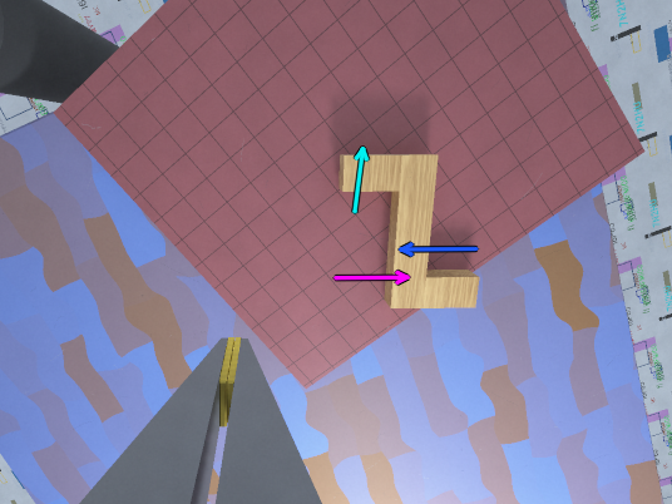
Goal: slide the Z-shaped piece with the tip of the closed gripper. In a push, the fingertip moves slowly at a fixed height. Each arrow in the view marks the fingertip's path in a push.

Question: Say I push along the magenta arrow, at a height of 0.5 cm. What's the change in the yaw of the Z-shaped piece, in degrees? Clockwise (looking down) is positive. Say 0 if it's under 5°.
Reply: -17
